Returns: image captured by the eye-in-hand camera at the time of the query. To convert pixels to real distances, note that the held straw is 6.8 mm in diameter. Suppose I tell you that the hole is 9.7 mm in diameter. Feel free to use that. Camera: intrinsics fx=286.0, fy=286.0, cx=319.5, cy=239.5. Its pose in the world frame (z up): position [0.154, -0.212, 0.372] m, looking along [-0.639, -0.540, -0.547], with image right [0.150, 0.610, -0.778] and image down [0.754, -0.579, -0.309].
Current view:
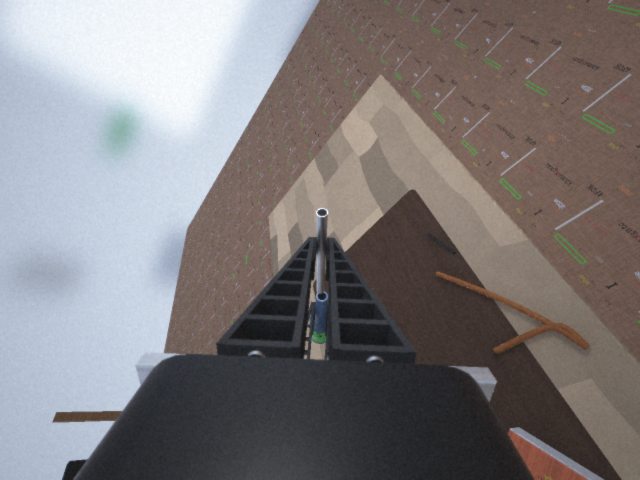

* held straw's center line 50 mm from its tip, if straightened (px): (321, 253)
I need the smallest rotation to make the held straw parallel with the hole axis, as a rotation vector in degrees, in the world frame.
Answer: [-1, -1, 2]
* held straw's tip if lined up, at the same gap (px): (323, 261)
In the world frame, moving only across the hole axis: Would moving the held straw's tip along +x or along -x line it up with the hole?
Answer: -x
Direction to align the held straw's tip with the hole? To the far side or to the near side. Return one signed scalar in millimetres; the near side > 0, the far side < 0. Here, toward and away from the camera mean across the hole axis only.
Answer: -29.7
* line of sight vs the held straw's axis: 29°
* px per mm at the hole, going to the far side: 0.8
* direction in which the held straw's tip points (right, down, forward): [-0.01, 0.62, 0.78]
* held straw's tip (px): (320, 290)
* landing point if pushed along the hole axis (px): (319, 322)
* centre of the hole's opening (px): (322, 296)
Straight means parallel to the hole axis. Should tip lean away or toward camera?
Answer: toward
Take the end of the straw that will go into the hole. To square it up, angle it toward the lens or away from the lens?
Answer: Toward the lens
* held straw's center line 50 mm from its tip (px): (321, 255)
